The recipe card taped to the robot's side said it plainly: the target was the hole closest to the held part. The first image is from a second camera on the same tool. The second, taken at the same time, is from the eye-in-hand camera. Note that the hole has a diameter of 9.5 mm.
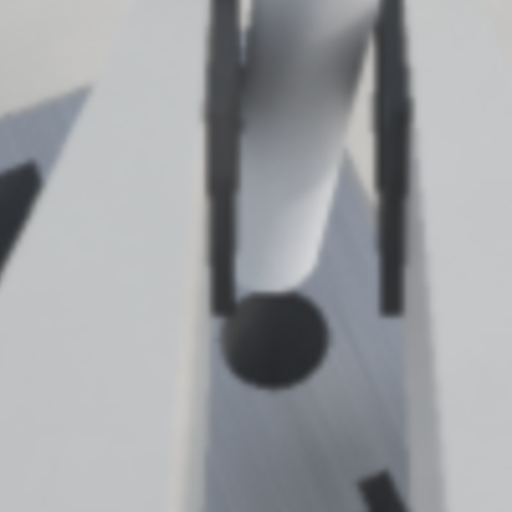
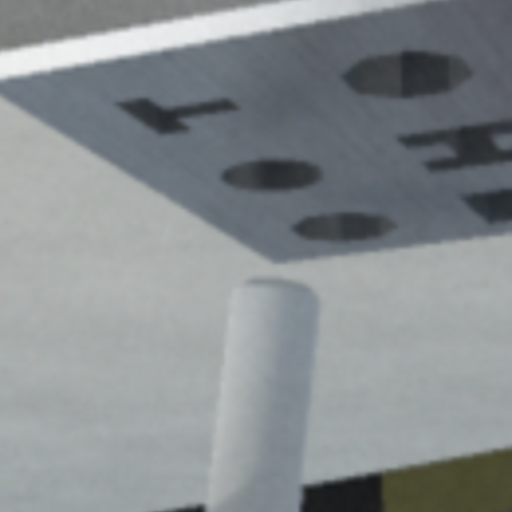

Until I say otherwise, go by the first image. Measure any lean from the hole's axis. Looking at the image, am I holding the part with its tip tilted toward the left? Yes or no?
Yes

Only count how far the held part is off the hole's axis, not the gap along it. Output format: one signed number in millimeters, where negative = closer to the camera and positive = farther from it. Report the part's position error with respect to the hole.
4
